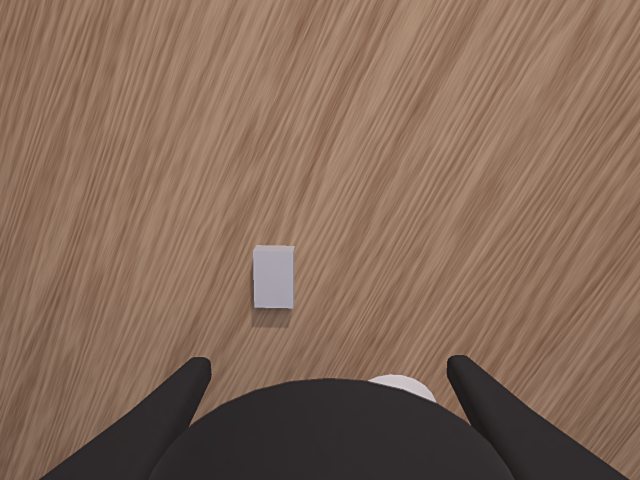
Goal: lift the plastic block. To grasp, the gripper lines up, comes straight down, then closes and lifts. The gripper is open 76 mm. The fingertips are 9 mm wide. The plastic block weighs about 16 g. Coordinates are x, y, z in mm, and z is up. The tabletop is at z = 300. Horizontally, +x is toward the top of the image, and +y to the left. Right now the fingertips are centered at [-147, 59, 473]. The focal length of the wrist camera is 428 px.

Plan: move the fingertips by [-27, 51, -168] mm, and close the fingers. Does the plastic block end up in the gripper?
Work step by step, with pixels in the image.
Open fingertips: [204, 275] and [309, 274]
Their height above the table: 5 mm
Way in: clear.
The fingers overlap it by 10 mm from their tips.
Width at the pads: 27 mm
Once gripped, the pads press on it head-on.
Weight: about 16 g
Center of mass: [274, 276], 1 mm horizontally from the middle of where it's gripped
The pads can hold that.
Answer: Yes.
